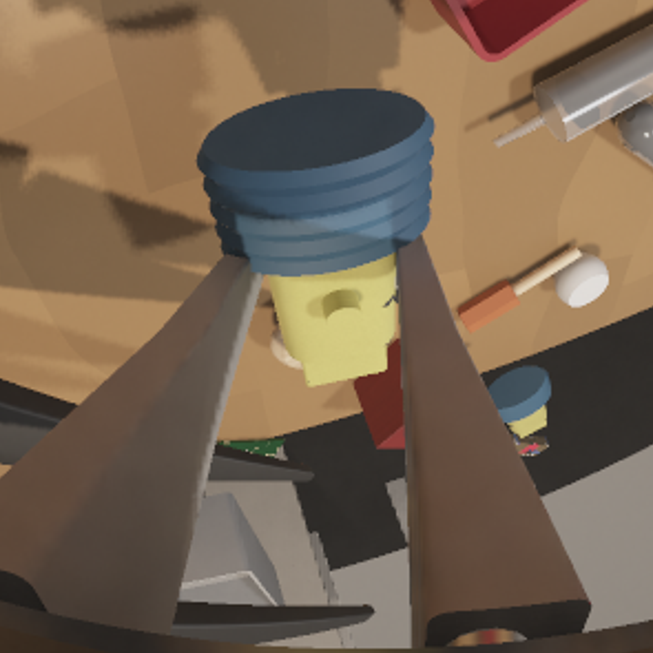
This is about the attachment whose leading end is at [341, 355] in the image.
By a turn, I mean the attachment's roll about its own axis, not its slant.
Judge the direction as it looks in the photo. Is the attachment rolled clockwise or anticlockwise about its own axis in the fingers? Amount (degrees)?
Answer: 13 degrees anticlockwise
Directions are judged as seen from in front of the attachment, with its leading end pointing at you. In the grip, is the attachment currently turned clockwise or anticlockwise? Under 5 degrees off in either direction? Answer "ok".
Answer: Clockwise
